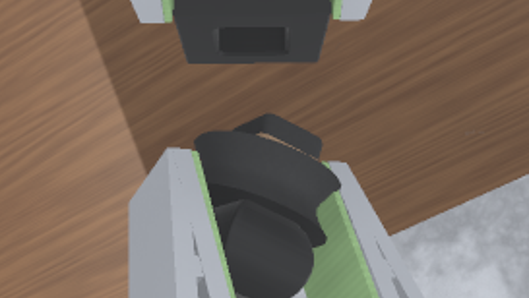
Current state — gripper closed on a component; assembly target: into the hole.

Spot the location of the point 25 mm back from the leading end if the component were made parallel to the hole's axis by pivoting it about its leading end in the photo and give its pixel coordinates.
(279, 276)

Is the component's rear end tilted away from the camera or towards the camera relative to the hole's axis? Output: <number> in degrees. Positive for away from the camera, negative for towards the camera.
-12

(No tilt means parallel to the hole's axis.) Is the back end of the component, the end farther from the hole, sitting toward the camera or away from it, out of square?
Toward the camera

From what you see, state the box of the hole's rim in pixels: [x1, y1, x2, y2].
[215, 27, 289, 55]

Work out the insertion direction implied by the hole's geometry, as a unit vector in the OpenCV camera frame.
[-0.01, -0.94, 0.35]

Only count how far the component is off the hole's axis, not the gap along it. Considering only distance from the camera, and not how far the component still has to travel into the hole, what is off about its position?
It is too far from the camera

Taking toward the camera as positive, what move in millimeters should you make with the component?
9.9 mm

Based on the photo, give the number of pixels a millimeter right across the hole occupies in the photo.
5.5

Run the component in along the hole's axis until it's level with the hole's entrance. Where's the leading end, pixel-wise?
(274, 56)

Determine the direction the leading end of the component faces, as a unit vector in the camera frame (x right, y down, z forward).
[0.32, -0.81, 0.49]

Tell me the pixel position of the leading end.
(276, 134)

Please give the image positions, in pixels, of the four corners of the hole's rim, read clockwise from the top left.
(215, 28), (289, 27), (285, 54), (219, 55)

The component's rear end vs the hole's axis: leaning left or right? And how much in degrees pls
Left, 18 deg

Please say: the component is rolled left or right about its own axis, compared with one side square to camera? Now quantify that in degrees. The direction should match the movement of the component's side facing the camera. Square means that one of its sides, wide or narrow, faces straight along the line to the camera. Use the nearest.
Right, 22 deg

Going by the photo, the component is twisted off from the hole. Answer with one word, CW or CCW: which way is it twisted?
CW

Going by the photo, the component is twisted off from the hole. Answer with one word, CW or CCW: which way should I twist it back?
CCW

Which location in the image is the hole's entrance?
(252, 42)

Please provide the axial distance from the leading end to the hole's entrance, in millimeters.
15.1 mm

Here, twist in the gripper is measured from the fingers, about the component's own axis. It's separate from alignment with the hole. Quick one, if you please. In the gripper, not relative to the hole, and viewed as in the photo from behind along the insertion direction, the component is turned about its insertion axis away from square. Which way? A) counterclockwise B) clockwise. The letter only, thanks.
A

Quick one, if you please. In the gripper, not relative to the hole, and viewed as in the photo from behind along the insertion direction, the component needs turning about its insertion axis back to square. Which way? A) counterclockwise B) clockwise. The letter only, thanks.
B
